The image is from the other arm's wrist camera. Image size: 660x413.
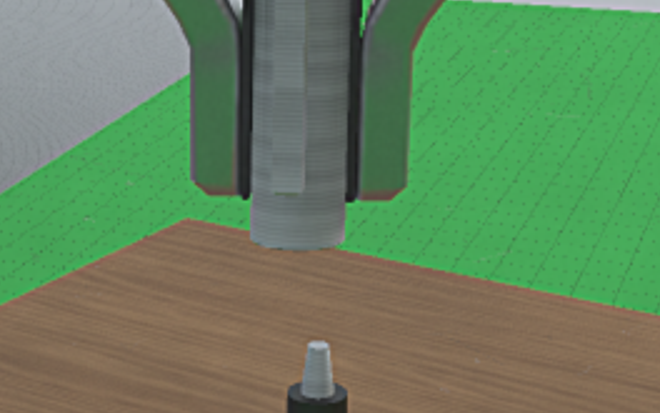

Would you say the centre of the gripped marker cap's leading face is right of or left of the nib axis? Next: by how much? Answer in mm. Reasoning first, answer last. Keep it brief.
Bottom at (297, 240), nib at (318, 345)
Gap along the axis ≈ 15.8 mm
Pushed straight on, it lands at (294, 360)
Its miss has a component of 23.4 px left
Scale that way ≈ 7.98 px/mm
Offset = 23.4 / 7.98 = 2.9 mm
=> left, 2.9 mm
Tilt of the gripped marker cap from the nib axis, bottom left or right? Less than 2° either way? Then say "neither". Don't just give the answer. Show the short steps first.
Bottom at (297, 240)
20 mm back along its center line: (301, 75)
If it were straight, that would be at (300, 78)
The difference has a component of 0.5 px right
At about 8.54 px/mm, that's 0.5 / 8.54 = 0.1 mm
Its back end leans asin(0.1 / 20) = 0° that way
=> neither
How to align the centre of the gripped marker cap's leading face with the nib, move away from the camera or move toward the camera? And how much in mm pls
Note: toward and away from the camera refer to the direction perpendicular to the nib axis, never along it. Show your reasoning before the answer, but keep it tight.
Bottom at (297, 240), nib at (318, 345)
Gap along the axis ≈ 15.8 mm
Pushed straight on, it lands at (294, 360)
Its miss has a component of 16.4 px toward the camera
Scale that way ≈ 3.04 px/mm
Offset = 16.4 / 3.04 = 5.4 mm
=> away, 5.4 mm
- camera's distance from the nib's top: 22.7 cm
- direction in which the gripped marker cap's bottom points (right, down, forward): [0.00, 0.96, 0.29]
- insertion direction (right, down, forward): [0.01, 0.93, 0.37]
